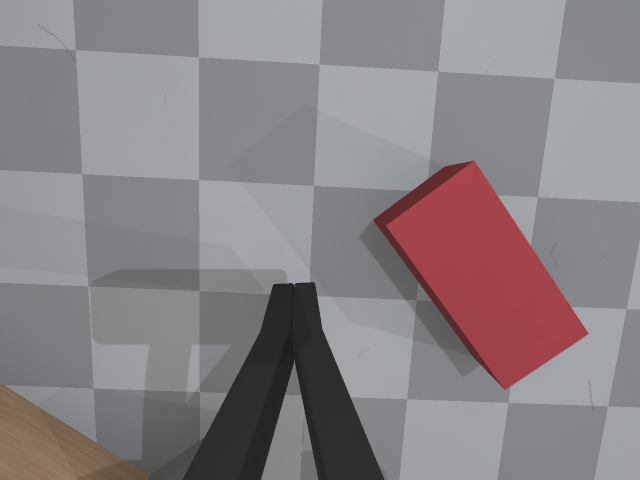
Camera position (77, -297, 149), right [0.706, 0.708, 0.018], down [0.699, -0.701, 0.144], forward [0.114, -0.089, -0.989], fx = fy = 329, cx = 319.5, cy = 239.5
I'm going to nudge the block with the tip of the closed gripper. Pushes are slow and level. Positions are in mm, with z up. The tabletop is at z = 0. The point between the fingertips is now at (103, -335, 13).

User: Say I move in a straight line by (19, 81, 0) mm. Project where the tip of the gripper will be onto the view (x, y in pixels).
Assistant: (465, 196)

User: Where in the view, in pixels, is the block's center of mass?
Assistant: (473, 272)

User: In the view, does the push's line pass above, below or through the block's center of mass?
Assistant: Above it

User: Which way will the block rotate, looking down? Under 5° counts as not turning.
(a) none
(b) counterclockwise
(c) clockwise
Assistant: c
